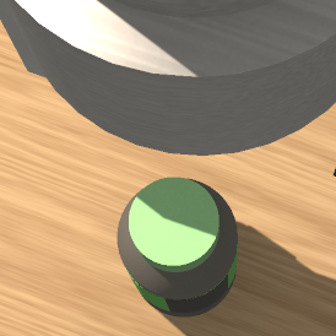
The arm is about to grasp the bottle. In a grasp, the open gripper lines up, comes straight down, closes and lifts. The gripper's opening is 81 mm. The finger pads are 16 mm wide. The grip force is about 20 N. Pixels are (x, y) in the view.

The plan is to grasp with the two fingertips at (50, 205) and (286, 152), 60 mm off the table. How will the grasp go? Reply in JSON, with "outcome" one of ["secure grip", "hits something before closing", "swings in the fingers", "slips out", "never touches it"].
{"outcome": "slips out"}
